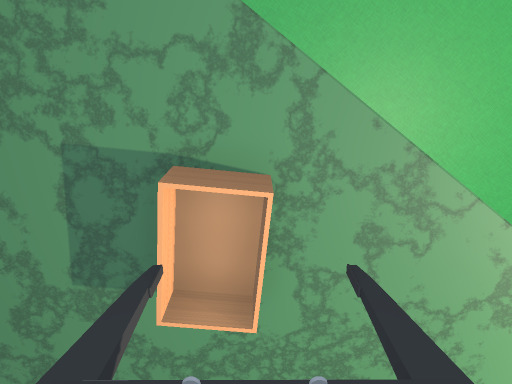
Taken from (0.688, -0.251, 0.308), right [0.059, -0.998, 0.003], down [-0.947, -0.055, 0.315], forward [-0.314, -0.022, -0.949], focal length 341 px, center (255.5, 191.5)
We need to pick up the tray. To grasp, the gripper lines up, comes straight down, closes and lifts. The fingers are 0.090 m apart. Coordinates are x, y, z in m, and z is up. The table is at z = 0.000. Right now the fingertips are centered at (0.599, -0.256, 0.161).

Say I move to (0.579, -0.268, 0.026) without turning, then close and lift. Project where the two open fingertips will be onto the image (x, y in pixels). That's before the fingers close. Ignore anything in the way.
(215, 208) and (317, 208)

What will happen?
It's held firmly, and lifts cleanly.

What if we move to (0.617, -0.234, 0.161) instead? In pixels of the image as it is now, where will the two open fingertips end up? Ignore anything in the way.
(114, 233) and (304, 233)

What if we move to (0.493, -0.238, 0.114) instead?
(158, 362) and (283, 362)

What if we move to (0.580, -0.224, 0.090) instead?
(144, 236) and (271, 236)

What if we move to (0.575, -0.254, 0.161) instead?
(160, 310) and (335, 310)

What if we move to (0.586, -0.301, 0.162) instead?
(252, 296) and (431, 296)

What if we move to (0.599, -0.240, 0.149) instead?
(138, 254) and (310, 254)

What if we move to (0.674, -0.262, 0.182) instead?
(160, 120) and (406, 120)

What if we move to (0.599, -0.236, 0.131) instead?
(140, 238) and (297, 238)
